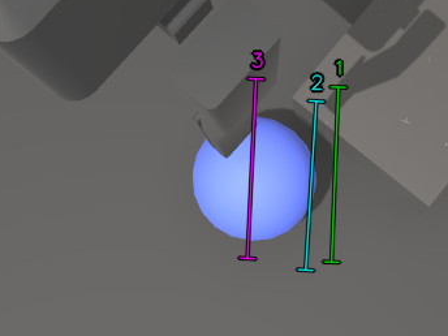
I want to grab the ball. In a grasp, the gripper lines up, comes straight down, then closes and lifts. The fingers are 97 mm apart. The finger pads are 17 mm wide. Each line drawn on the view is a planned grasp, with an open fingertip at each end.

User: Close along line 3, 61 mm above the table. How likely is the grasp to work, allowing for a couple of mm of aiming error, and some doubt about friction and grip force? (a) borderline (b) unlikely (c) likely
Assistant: b
